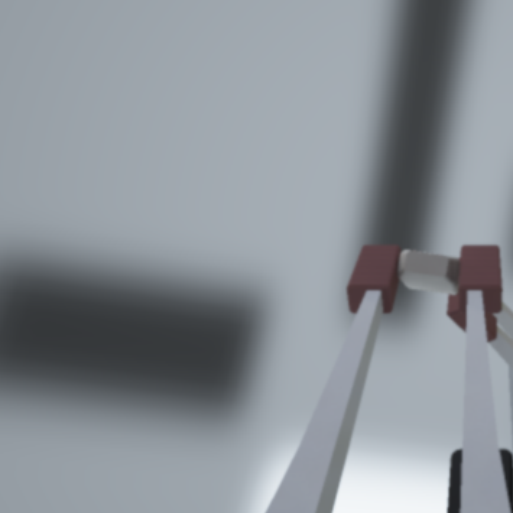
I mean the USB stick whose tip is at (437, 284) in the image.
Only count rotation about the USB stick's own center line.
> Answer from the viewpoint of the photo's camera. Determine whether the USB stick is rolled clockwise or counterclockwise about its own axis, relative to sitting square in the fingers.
Clockwise
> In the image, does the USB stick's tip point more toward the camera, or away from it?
Away
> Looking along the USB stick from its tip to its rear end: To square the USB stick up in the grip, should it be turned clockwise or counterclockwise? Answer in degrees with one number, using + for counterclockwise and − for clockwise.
-8.1
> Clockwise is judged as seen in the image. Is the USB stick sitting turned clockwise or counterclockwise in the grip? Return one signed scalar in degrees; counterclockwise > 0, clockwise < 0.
-8.1
